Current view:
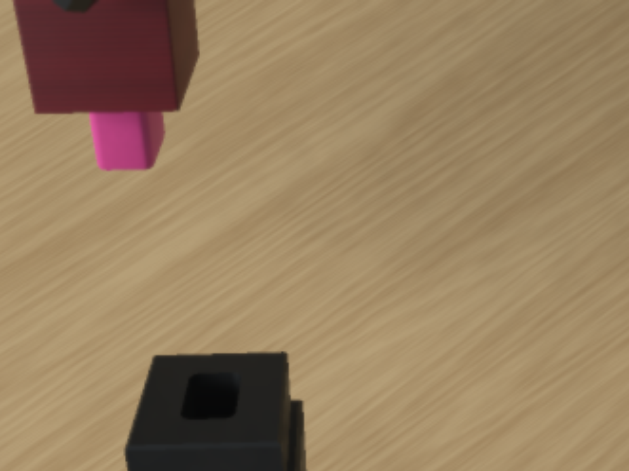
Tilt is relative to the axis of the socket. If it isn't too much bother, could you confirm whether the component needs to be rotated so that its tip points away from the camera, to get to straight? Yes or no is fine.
No
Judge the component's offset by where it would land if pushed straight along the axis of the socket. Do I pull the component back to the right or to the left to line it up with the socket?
right
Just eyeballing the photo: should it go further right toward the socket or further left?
It should go further right.
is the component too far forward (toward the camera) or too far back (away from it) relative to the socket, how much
too far forward, 1.2 mm
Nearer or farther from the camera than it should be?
nearer
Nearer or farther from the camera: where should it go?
farther
